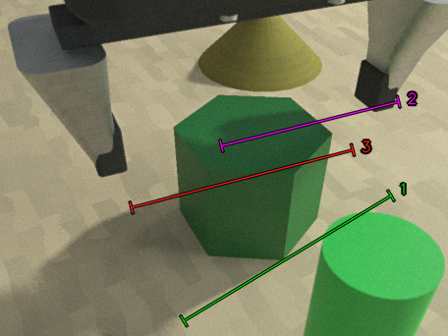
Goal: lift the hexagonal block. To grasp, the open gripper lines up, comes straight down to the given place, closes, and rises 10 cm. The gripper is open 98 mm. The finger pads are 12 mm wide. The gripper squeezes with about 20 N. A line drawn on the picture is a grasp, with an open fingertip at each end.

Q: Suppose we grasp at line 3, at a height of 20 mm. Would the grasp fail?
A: No.
